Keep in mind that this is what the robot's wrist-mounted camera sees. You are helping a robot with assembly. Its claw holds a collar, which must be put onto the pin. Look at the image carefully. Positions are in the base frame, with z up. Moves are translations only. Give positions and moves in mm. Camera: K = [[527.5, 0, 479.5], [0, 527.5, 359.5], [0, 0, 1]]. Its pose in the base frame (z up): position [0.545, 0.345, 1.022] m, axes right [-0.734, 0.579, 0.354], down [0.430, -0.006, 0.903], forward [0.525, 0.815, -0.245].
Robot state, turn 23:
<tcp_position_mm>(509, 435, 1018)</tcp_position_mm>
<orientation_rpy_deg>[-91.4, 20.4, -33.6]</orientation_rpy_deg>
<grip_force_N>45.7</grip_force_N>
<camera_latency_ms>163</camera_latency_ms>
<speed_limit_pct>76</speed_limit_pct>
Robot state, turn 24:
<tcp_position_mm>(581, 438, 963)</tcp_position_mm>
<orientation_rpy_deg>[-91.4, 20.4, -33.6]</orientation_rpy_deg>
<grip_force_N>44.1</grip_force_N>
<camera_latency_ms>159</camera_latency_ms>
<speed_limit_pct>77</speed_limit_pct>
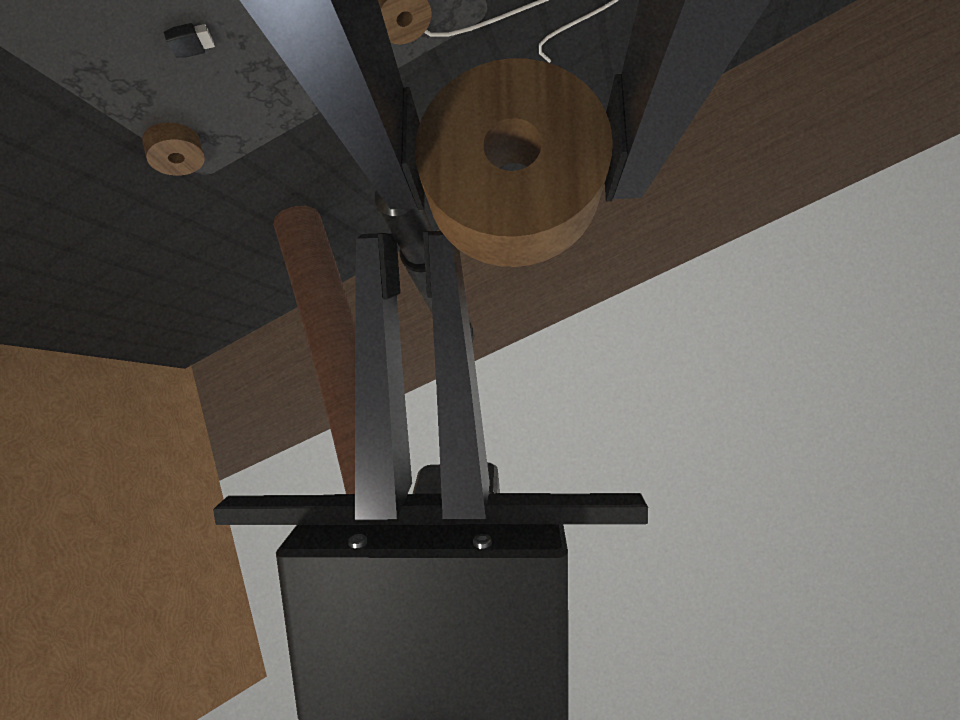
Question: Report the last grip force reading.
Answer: 44.1 N

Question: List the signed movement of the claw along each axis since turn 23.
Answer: (72, 3, -55)
